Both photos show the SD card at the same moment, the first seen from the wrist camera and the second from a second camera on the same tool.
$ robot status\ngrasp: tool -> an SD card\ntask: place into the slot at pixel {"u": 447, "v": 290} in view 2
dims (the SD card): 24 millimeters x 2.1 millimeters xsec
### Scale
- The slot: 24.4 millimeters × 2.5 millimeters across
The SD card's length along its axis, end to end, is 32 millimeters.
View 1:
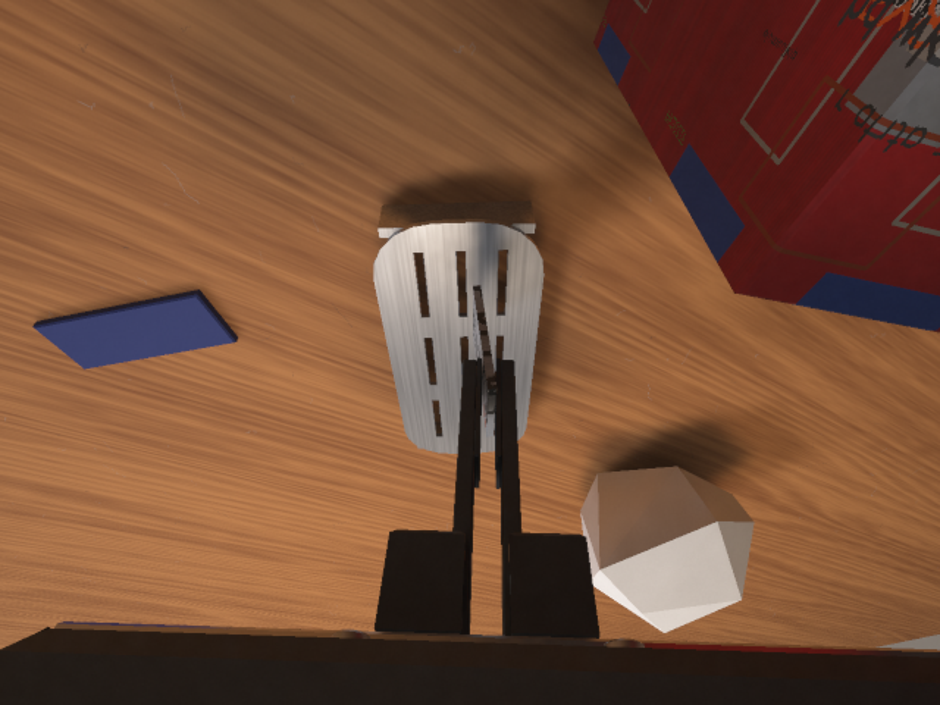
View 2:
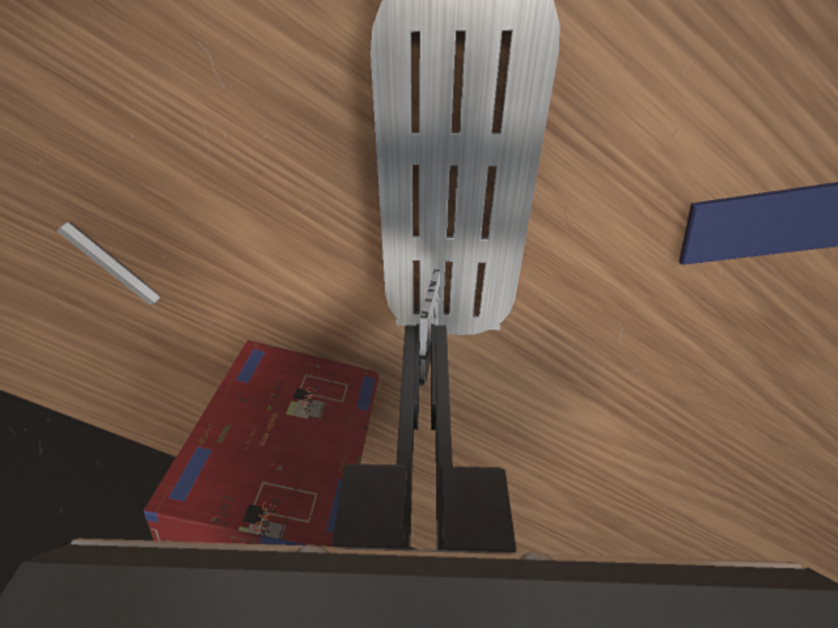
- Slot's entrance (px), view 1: [462, 286]
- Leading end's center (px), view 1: [476, 314]
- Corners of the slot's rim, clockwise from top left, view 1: [456, 251], [465, 251], [467, 316], [459, 316]
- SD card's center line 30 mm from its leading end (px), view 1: [490, 407]
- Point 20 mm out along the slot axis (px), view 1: [463, 336]
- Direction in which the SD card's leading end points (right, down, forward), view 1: [-0.10, -0.81, 0.58]
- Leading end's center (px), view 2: [436, 299]
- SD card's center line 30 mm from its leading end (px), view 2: [423, 349]
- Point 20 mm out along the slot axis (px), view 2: [446, 324]
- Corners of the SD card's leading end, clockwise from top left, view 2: [434, 268], [440, 268], [437, 328], [432, 328]
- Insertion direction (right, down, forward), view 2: [0.09, -0.62, 0.78]
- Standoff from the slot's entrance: 9.5 mm
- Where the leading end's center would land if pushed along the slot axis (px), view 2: [437, 284]
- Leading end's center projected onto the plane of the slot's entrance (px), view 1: [475, 291]
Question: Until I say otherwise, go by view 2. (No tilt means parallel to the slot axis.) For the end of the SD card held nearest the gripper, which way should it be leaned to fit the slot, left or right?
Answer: right
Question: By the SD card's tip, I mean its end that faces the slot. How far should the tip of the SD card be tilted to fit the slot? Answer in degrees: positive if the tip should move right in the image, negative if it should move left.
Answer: -5°
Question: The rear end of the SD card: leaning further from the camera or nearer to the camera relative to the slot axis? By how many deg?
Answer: Nearer, 7°
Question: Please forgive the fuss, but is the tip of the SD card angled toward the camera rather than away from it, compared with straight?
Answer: No
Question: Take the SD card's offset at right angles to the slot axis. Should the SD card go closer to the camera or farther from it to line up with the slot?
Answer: Farther
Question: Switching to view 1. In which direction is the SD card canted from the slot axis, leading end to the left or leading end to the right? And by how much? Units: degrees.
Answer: Left, 4°
